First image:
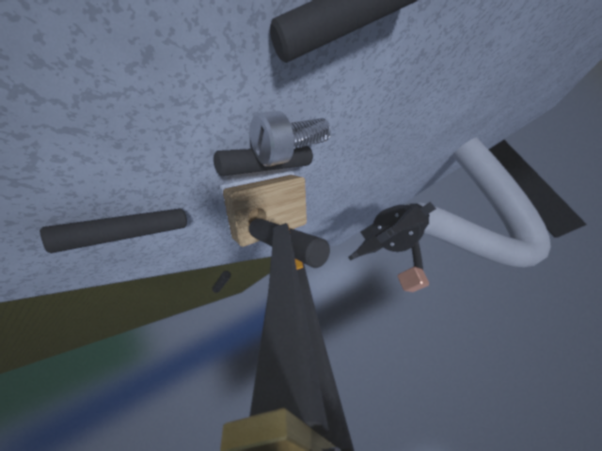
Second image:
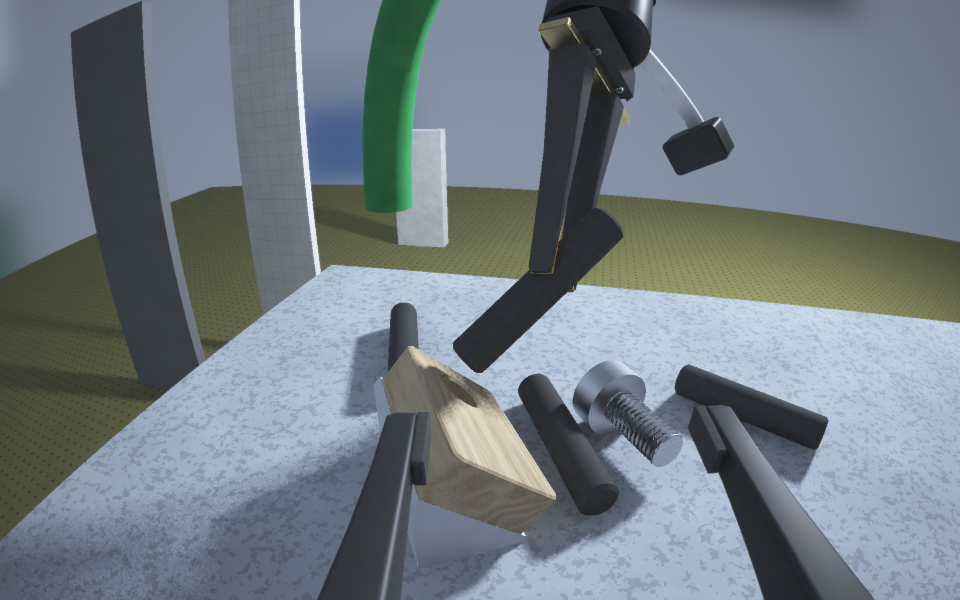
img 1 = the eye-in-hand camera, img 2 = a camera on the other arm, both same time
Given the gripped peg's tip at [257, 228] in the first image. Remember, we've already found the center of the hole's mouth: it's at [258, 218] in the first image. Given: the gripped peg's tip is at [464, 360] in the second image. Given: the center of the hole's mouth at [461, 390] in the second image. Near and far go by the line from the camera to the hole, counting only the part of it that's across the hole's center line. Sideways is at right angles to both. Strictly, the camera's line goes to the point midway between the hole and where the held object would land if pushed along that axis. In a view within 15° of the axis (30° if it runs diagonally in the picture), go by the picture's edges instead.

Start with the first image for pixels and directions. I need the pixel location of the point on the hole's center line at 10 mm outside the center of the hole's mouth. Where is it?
[262, 221]
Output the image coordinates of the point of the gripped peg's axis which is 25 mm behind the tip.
[269, 232]
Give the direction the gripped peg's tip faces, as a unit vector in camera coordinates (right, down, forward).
[-0.54, -0.18, 0.82]
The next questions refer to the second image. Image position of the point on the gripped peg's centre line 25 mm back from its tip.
[503, 324]
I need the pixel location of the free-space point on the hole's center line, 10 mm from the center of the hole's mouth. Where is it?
[474, 375]
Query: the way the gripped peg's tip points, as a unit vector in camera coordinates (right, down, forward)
[-0.72, 0.69, 0.01]
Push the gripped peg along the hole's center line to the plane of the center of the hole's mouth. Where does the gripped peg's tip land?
[449, 378]
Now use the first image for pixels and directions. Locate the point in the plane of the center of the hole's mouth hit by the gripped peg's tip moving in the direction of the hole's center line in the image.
[252, 224]
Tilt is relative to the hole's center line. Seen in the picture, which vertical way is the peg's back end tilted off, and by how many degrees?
Up, 6°
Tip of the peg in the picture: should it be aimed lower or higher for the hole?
higher
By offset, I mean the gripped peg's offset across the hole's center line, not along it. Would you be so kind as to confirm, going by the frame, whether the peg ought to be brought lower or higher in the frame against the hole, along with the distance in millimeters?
Higher, 8.5 mm
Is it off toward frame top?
No
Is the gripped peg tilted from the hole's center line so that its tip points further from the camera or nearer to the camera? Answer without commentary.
further
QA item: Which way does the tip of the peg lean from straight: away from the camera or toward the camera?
The tip leans 8° away from the camera.
